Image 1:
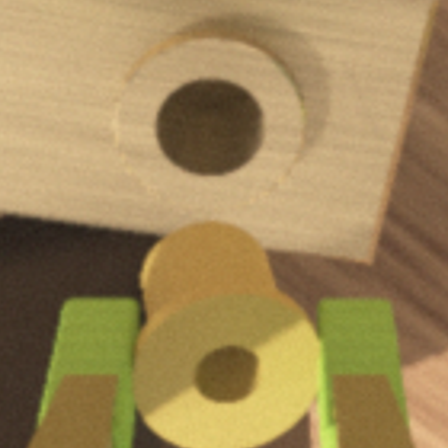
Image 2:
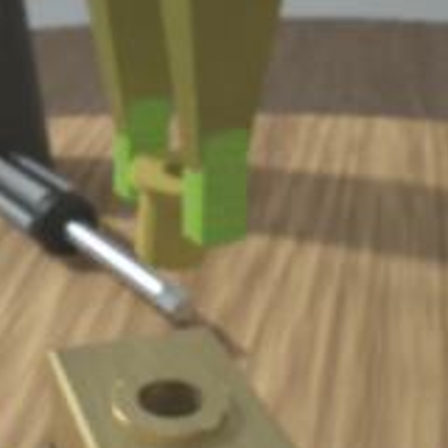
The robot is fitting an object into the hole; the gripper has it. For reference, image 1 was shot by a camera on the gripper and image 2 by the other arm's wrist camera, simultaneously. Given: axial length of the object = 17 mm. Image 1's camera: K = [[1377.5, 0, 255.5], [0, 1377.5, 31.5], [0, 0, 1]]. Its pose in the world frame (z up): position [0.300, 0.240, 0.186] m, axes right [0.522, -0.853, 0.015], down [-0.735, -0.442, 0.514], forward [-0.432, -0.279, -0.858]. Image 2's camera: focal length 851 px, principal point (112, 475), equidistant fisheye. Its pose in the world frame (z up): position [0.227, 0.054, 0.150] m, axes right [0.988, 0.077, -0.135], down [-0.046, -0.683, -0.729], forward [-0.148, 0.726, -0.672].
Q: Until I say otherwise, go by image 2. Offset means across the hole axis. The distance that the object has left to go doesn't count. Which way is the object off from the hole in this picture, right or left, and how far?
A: Left, 0.7 mm
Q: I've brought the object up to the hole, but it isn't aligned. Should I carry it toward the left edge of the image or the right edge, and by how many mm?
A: The right edge, 0.7 mm
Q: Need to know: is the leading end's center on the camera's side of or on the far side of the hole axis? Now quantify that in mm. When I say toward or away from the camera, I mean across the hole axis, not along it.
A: far side, 0.4 mm
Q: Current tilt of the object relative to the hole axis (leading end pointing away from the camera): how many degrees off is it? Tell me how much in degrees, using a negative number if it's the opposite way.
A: 6
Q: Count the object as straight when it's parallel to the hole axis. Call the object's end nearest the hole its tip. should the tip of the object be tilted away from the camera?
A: no
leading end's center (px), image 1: (206, 276)
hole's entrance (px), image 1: (210, 128)
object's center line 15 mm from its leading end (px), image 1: (226, 364)
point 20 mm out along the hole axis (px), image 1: (211, 210)
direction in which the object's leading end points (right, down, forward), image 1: [-0.16, -0.39, 0.91]
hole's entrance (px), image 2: (170, 398)
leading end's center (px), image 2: (172, 251)
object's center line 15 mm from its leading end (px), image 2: (180, 179)
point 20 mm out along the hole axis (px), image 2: (173, 312)
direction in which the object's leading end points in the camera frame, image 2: [-0.05, 0.69, 0.72]
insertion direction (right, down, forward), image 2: [0.01, 0.76, 0.65]
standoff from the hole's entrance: 32.5 mm
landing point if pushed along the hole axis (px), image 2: (166, 396)
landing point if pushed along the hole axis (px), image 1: (204, 131)
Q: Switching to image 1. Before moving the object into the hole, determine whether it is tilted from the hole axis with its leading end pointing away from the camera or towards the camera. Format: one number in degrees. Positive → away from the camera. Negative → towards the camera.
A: 0
